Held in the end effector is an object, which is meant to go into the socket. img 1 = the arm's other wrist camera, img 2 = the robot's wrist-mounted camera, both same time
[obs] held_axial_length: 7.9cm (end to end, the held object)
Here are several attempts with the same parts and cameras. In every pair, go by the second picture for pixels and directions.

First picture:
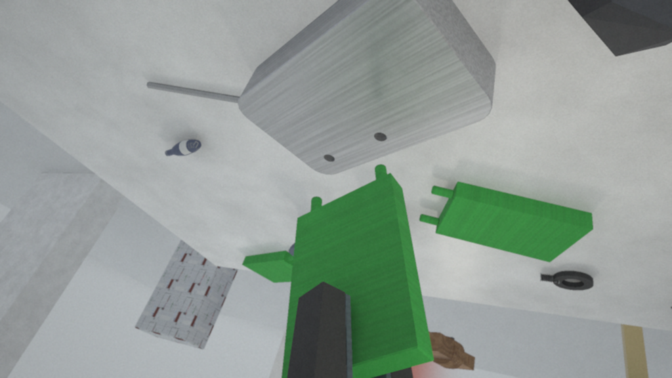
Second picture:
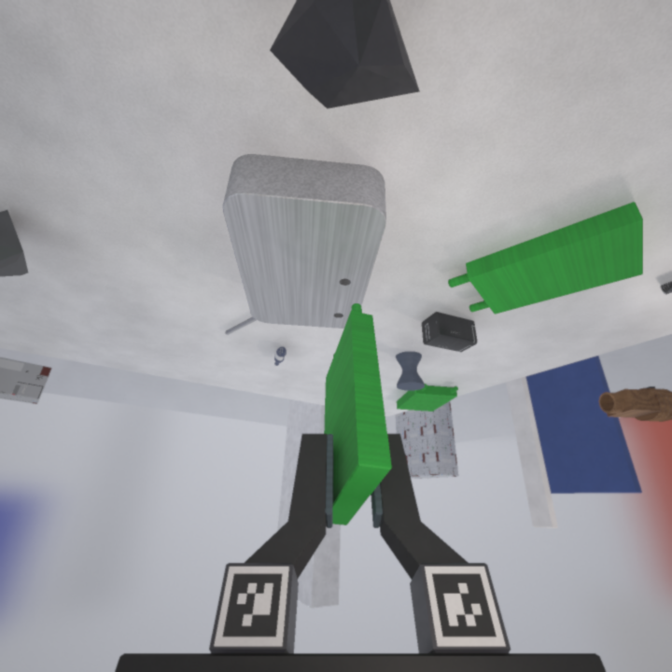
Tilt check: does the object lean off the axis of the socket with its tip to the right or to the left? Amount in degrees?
Left, 2°
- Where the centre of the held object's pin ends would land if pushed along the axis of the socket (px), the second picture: (347, 300)
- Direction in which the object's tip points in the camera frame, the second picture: [0.00, -0.68, 0.74]
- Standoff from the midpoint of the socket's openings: 18 mm

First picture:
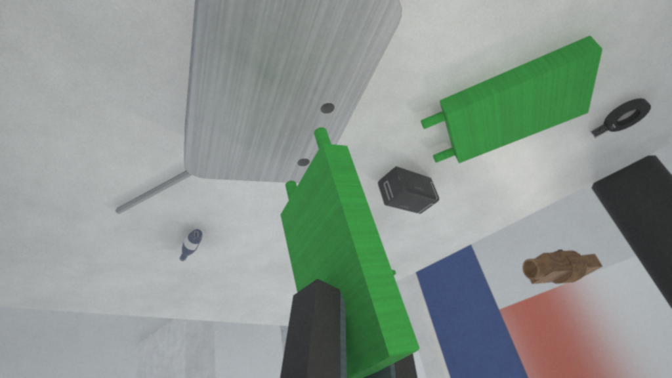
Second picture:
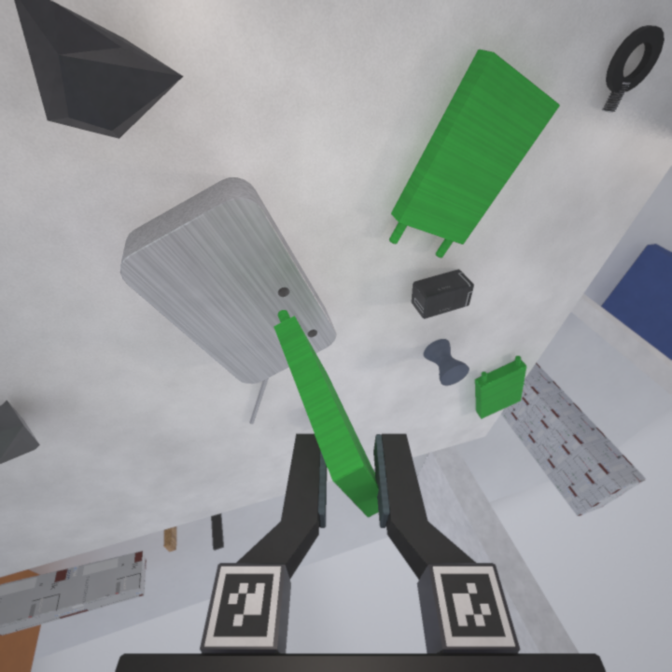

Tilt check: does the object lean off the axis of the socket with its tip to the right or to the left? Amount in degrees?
Left, 4°
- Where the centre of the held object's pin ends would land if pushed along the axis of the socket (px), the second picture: (291, 322)
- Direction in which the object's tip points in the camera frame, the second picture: [-0.36, -0.65, 0.67]
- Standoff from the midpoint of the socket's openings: 10 mm

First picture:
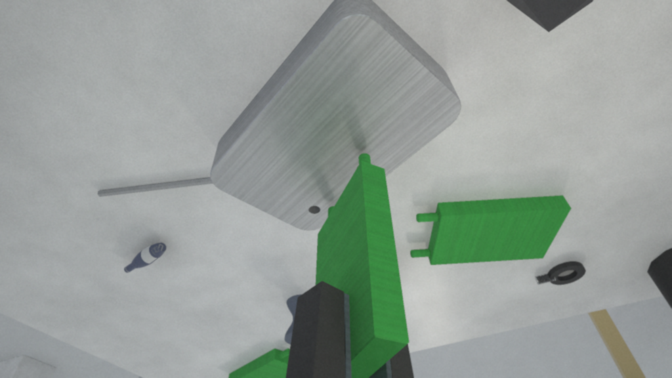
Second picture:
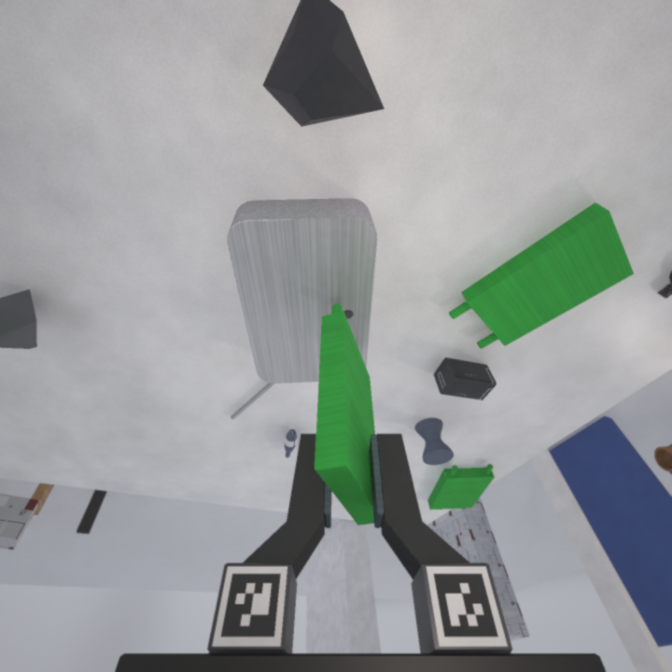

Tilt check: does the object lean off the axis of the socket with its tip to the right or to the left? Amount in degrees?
Right, 3°
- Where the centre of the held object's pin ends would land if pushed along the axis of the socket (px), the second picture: (346, 329)
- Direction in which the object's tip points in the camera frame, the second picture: [0.00, -0.68, 0.74]
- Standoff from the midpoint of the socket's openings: 2 mm

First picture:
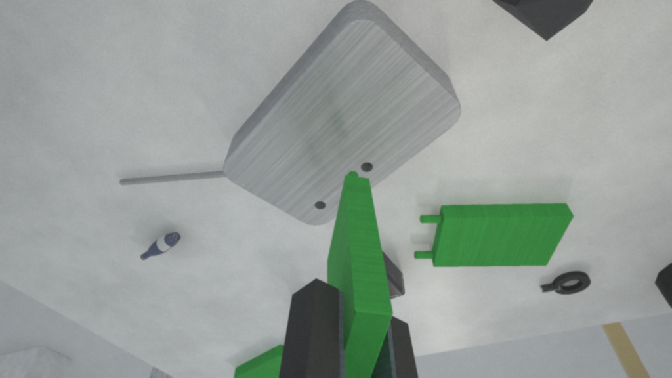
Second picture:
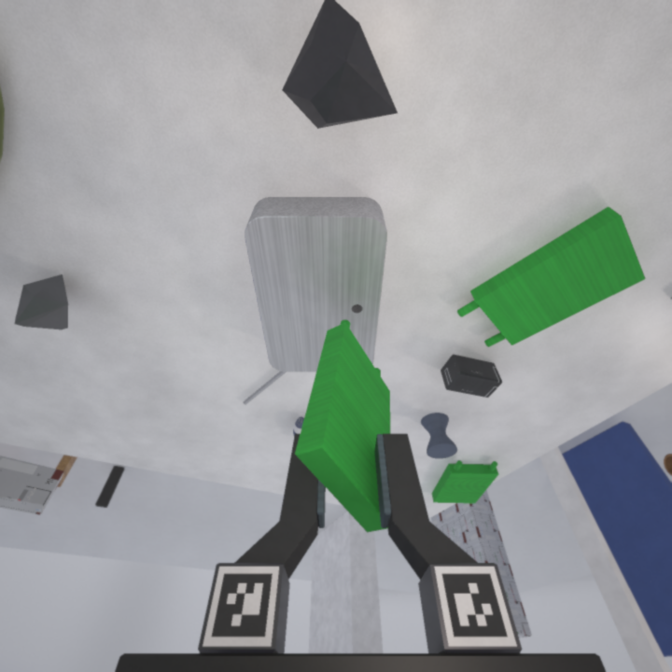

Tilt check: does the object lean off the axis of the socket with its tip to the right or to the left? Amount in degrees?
Right, 6°
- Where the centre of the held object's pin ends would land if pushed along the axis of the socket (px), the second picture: (360, 333)
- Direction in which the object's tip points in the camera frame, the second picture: [0.12, -0.55, 0.83]
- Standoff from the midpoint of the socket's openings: 10 mm

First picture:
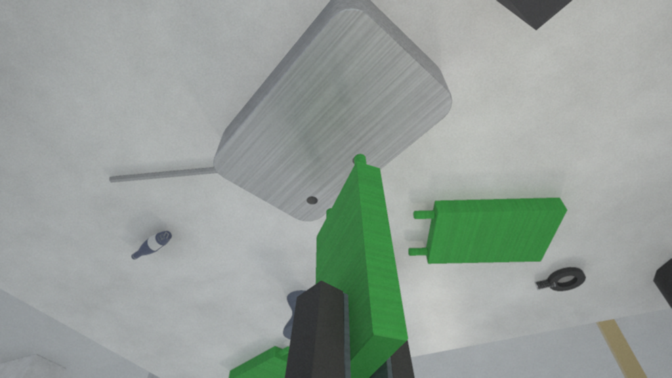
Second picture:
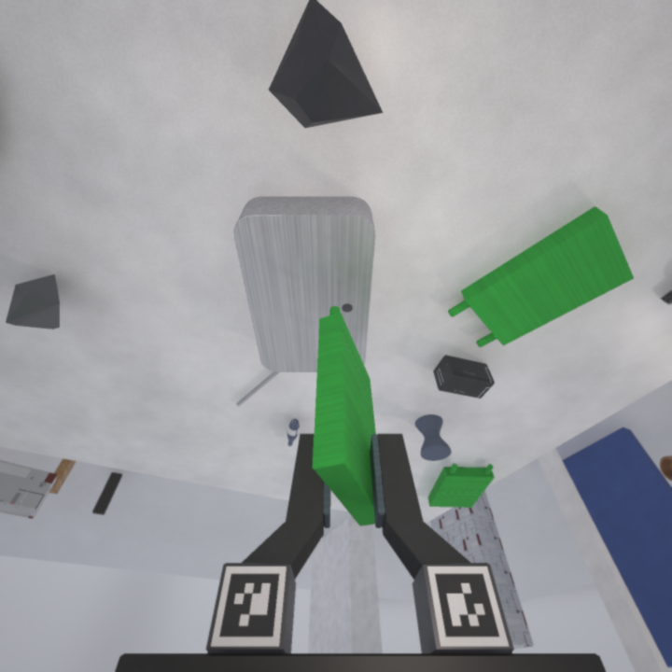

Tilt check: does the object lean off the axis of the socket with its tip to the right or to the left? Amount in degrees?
0°
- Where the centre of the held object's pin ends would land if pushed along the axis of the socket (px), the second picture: (345, 321)
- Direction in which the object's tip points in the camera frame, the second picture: [-0.01, -0.66, 0.75]
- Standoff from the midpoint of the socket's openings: 10 mm

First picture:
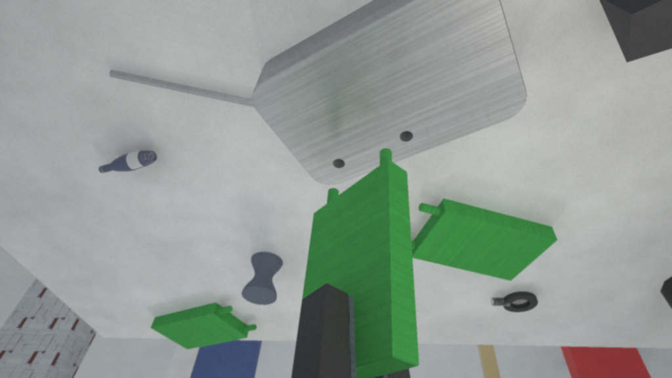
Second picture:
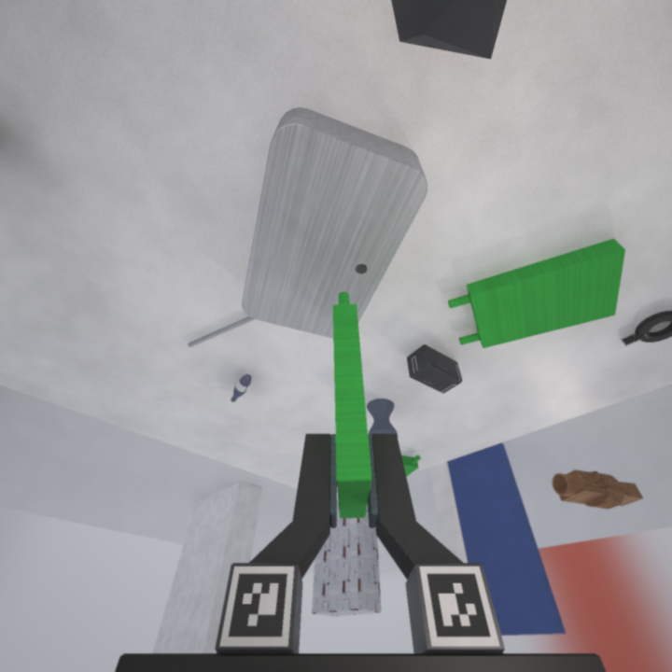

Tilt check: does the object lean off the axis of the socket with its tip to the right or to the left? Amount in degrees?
Left, 3°
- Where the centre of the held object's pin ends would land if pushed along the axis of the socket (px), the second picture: (344, 303)
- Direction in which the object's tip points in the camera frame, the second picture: [-0.02, -0.77, 0.64]
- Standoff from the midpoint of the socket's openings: 11 mm
